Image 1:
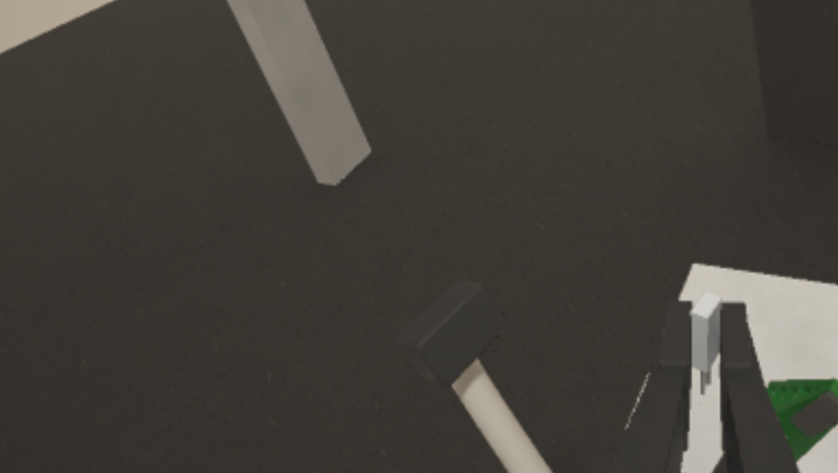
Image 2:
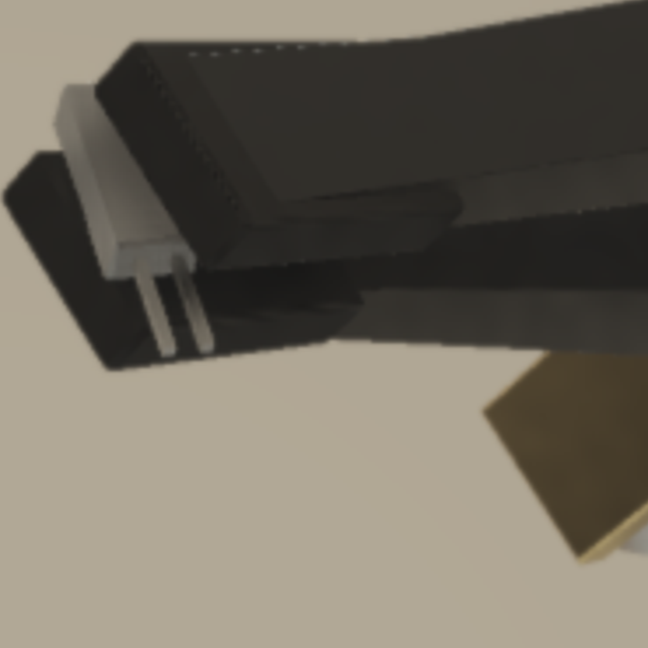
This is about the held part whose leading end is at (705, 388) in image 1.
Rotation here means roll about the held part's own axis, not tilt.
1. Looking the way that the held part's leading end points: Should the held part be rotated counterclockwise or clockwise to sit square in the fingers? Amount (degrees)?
25.6° counterclockwise

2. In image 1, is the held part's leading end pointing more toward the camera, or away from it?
Away

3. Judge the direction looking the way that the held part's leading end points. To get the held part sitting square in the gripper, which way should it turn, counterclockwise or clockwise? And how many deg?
25.6° counterclockwise

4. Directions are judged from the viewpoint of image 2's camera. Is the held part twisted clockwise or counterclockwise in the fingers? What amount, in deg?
25.6° counterclockwise

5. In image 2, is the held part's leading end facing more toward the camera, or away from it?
Toward
